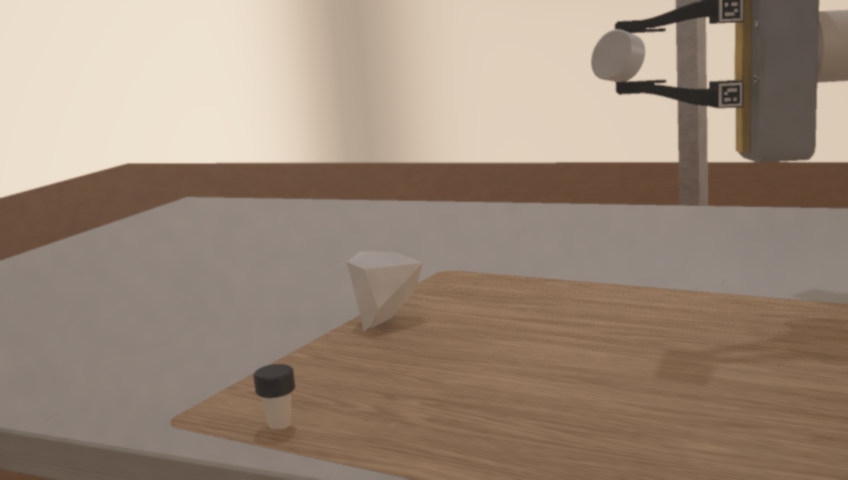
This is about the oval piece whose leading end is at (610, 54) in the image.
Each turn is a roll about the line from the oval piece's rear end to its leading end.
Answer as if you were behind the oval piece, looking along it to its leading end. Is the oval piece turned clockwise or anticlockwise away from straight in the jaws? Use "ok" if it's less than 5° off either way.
Anticlockwise

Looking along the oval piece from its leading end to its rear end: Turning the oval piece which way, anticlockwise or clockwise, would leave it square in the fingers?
Anticlockwise
